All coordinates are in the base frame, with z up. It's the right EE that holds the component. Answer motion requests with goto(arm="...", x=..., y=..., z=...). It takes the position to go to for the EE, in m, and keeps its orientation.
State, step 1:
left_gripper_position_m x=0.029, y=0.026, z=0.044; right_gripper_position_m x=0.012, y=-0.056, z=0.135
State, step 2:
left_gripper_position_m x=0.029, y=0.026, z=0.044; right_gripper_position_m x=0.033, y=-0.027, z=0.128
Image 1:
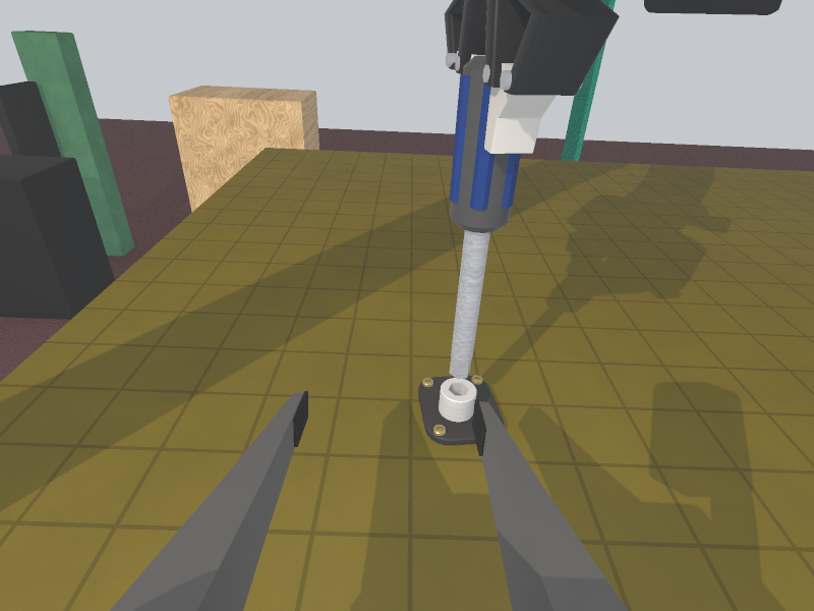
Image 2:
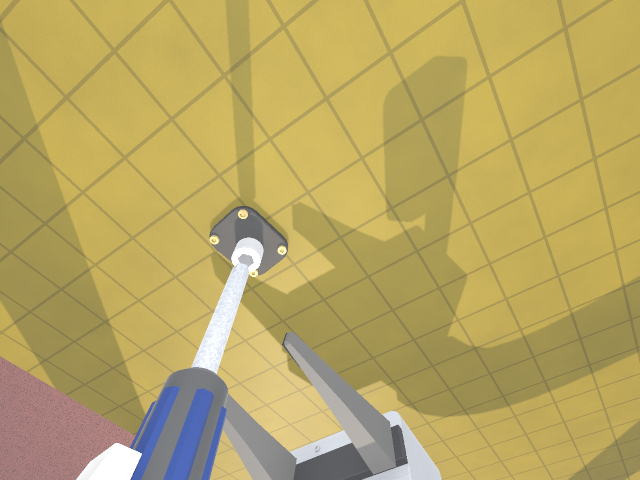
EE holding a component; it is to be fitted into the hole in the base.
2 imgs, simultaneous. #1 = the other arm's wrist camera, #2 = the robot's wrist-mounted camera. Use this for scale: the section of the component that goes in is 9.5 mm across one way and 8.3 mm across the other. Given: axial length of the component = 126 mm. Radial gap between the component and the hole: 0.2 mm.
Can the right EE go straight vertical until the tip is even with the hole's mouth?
goto(arm="right", x=0.033, y=-0.027, z=0.119)
